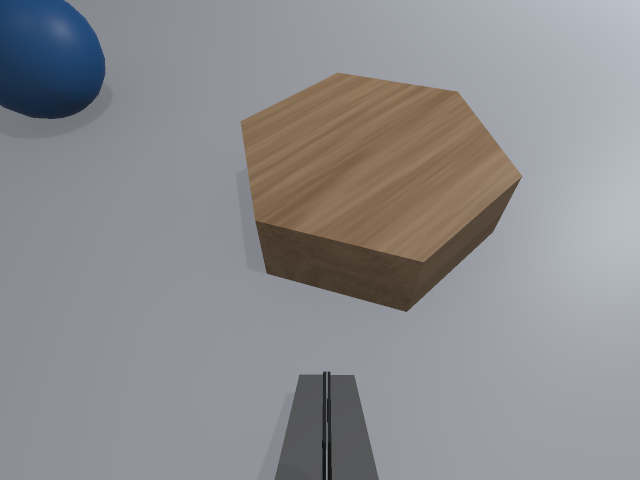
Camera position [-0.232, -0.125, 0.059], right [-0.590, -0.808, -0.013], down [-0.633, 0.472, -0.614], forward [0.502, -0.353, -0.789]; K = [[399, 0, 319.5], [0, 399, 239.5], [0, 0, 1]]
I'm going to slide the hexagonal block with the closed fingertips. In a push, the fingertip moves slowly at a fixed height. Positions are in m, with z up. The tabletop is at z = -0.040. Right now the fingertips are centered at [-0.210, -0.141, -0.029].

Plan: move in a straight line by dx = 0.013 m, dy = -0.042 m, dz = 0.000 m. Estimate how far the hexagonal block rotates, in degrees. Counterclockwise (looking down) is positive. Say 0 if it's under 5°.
13
